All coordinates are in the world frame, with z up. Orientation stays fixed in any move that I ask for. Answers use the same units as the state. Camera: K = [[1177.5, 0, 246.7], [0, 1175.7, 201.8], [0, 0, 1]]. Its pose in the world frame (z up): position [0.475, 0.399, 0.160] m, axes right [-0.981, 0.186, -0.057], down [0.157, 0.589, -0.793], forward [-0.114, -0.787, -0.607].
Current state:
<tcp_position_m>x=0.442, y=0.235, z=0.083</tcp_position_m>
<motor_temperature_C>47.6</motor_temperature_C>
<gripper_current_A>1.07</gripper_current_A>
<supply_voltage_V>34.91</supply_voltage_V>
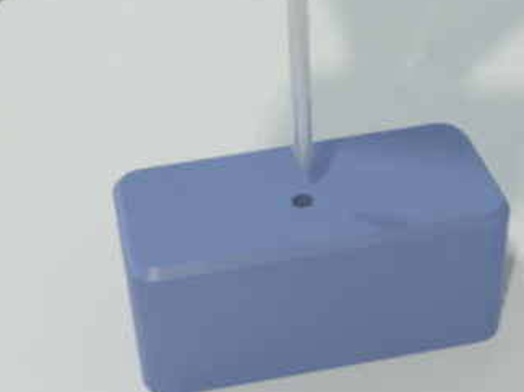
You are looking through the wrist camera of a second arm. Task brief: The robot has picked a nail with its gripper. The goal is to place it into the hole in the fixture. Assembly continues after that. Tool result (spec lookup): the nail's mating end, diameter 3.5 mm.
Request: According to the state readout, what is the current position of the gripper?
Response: x=0.442, y=0.235, z=0.083

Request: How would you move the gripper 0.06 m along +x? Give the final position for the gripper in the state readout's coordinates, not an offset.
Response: x=0.502, y=0.235, z=0.083
